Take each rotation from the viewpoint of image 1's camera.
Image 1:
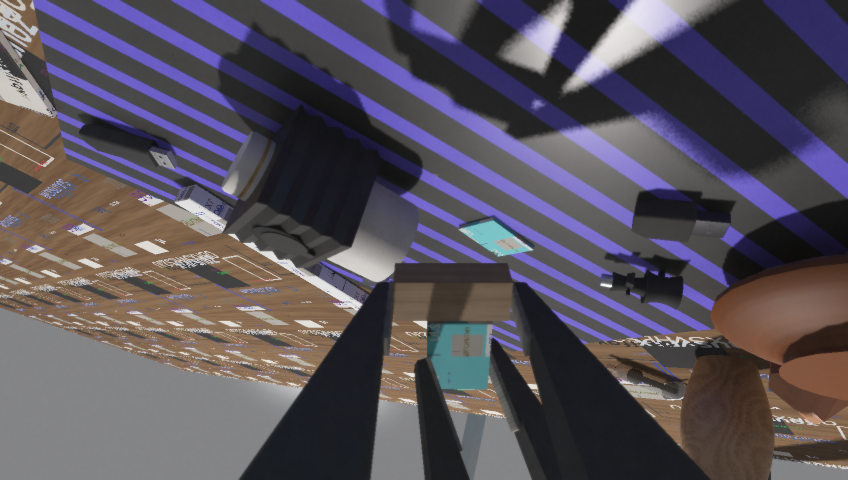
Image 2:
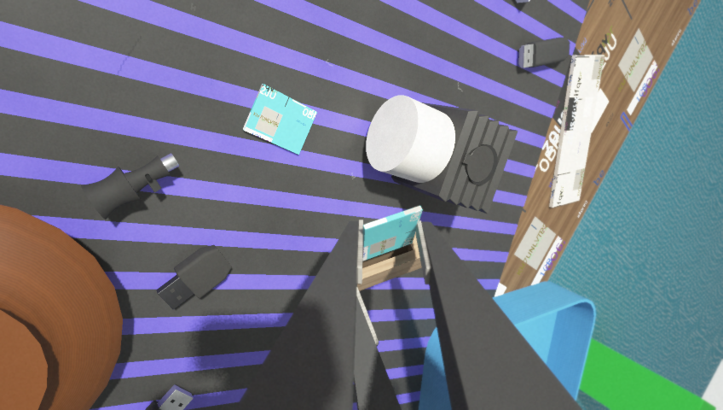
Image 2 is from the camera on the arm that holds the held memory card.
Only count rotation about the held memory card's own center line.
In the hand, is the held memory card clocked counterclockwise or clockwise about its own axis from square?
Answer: clockwise
